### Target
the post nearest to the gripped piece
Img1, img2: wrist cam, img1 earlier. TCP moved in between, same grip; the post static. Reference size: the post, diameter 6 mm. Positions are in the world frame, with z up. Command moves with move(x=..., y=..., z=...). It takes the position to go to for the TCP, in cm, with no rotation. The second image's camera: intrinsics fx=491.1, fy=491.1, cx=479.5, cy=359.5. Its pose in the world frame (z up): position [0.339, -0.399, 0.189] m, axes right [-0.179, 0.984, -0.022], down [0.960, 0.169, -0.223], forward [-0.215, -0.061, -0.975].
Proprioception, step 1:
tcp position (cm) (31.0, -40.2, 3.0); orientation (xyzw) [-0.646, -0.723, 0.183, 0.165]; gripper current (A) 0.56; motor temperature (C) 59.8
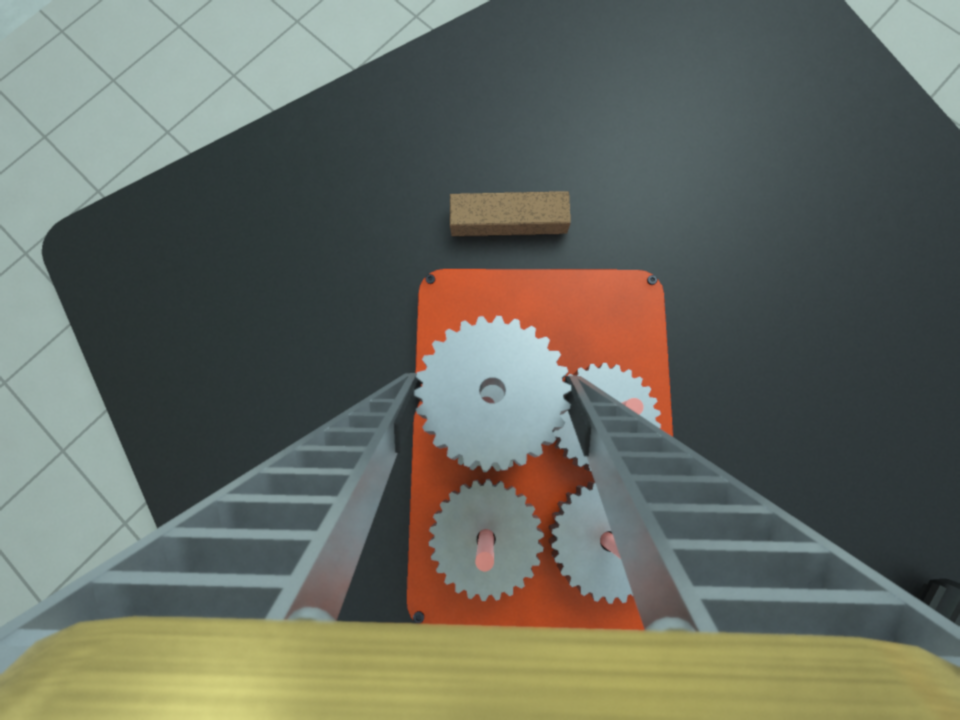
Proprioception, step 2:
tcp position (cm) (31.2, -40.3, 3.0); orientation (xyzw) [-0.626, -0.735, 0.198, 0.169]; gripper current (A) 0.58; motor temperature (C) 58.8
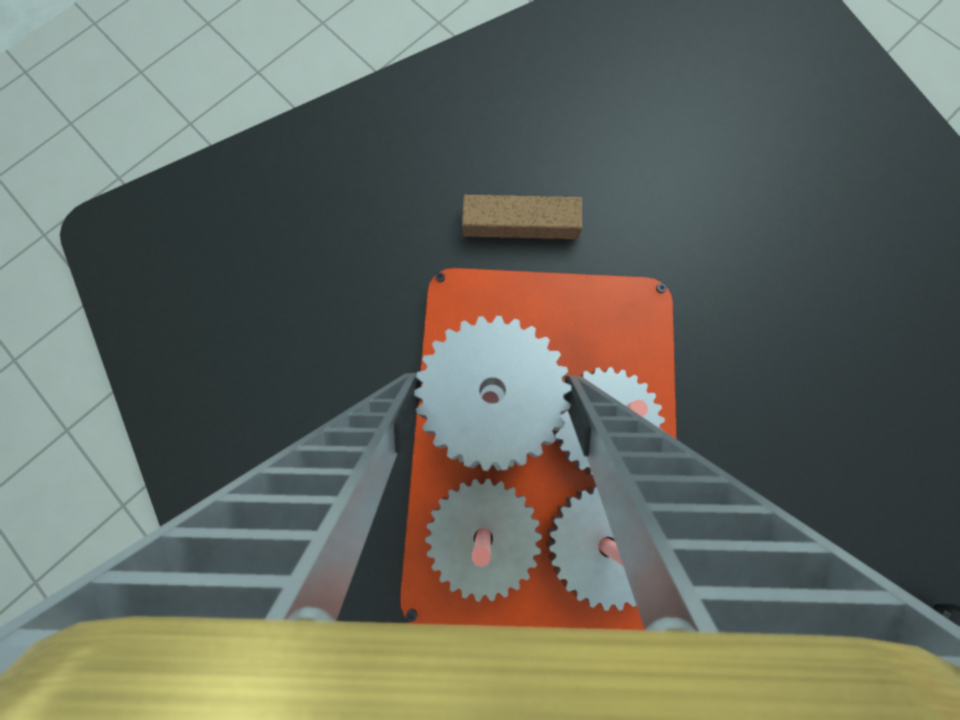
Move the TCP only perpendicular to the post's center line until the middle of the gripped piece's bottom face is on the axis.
move(x=31.2, y=-40.4, z=3.0)
